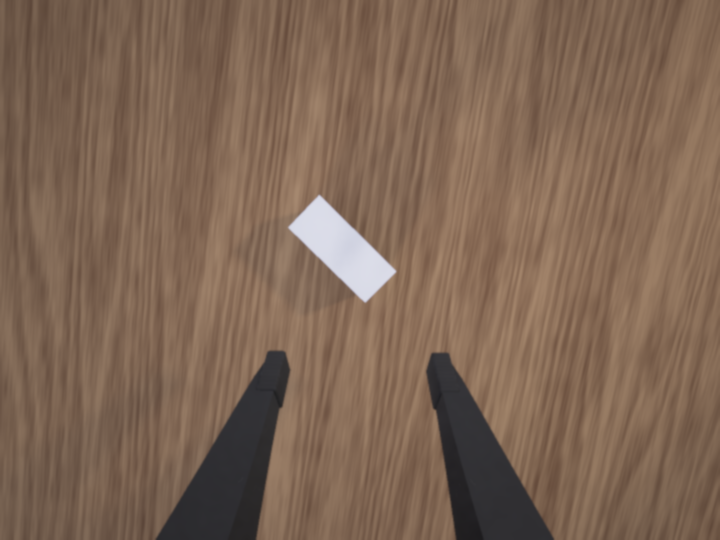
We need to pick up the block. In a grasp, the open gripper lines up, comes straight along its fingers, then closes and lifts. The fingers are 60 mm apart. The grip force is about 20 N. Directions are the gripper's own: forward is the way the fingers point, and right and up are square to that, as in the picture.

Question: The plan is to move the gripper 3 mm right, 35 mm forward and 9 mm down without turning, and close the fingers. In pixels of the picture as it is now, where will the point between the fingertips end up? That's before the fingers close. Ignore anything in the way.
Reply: [364, 313]

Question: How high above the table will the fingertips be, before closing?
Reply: 30 mm

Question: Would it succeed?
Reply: No.

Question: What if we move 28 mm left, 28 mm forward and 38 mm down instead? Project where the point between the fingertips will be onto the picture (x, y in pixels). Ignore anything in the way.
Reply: [311, 355]

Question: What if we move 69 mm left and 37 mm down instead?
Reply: [222, 400]

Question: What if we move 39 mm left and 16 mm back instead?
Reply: [255, 397]

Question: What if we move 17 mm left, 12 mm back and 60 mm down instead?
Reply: [324, 443]

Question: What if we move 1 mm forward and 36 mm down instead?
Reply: [357, 398]

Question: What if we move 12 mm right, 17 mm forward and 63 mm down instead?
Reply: [377, 394]

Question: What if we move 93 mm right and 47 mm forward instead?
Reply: [525, 288]
